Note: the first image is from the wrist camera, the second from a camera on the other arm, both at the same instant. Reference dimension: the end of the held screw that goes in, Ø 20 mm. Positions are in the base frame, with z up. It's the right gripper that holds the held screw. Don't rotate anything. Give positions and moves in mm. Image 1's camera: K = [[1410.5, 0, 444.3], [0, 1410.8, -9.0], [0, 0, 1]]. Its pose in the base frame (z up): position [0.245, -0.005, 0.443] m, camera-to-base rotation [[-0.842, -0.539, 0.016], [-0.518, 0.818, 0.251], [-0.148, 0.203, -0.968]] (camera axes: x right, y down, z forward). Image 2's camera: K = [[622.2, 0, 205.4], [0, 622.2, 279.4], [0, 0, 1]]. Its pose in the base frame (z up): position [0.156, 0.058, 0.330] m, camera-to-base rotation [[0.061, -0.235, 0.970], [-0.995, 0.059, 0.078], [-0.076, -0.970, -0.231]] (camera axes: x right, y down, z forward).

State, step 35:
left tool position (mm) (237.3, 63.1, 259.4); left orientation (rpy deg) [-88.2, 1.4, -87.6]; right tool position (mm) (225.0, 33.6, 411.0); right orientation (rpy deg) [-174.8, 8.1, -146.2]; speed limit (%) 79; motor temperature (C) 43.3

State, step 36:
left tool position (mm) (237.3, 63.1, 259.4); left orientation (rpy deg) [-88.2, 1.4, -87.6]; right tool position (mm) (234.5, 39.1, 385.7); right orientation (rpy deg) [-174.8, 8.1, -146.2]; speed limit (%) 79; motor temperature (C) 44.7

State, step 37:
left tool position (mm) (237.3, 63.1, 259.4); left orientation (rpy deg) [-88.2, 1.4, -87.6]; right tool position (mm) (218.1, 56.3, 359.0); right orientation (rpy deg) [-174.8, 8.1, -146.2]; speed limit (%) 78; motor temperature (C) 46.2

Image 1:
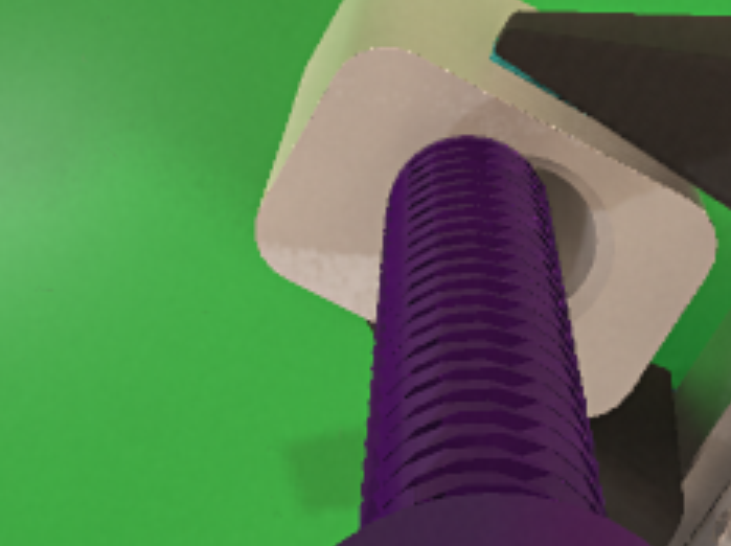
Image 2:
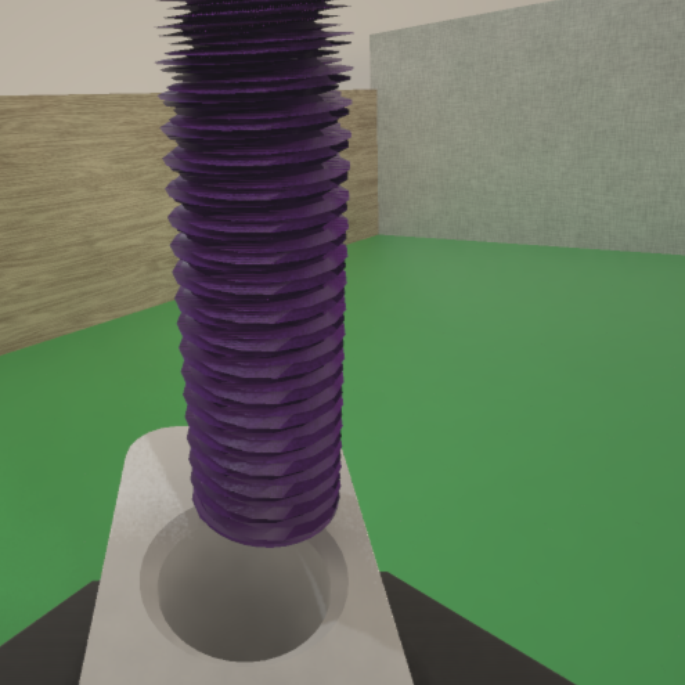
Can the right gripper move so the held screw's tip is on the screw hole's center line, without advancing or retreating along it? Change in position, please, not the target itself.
(-8.6, 3.3, -1.2)
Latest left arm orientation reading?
[-88.2, 1.4, -87.6]
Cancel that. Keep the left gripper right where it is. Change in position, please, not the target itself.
(0.0, 0.0, 0.0)
